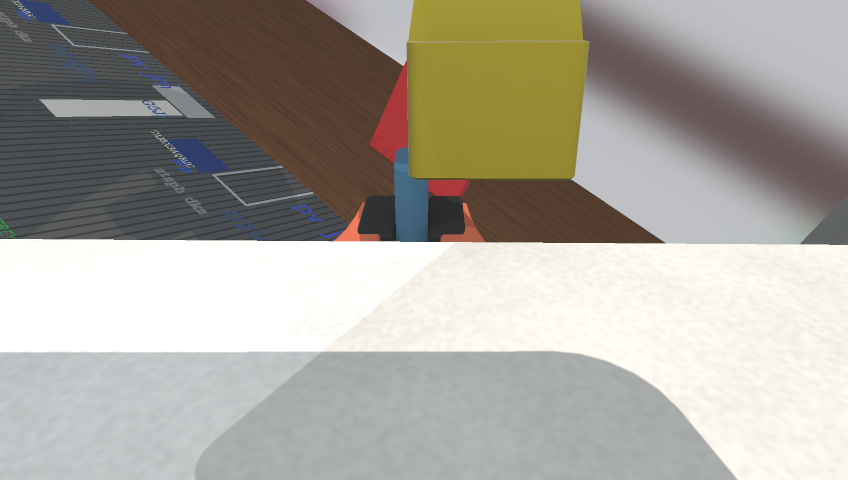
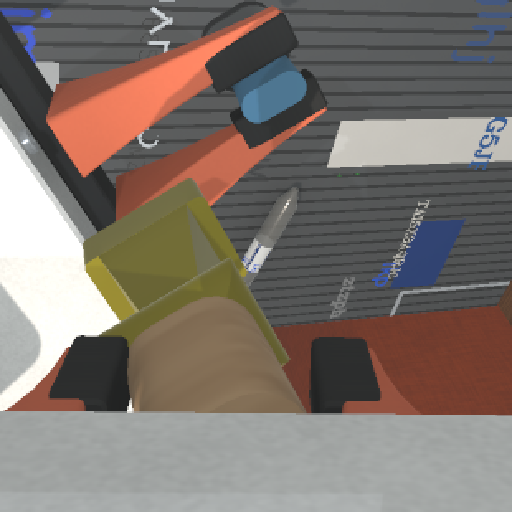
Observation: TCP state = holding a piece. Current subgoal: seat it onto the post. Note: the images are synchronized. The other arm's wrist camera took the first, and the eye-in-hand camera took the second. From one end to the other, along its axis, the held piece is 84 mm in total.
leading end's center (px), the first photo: (483, 152)
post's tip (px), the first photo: (411, 158)
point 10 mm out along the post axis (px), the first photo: (410, 107)
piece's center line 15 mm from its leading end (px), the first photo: (488, 25)
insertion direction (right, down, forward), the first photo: [0.01, 0.87, 0.49]
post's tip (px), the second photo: (274, 97)
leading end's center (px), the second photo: (159, 247)
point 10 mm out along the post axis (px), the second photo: (280, 108)
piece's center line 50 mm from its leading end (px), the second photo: (196, 352)
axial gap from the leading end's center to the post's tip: 13.7 mm
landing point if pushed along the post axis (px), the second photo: (158, 223)
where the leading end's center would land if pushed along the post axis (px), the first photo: (478, 245)
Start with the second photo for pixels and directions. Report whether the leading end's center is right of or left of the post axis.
left
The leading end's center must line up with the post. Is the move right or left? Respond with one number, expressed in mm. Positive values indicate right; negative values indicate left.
28.6
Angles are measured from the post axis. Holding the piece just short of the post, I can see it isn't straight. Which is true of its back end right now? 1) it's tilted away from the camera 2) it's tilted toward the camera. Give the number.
2
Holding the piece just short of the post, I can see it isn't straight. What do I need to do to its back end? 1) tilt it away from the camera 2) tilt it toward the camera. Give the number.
1
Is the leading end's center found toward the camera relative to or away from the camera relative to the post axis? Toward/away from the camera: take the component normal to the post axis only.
away
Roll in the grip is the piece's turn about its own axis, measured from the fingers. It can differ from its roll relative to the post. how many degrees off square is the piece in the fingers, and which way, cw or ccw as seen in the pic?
29° ccw
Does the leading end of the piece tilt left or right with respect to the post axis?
left
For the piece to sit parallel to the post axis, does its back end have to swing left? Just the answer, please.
yes
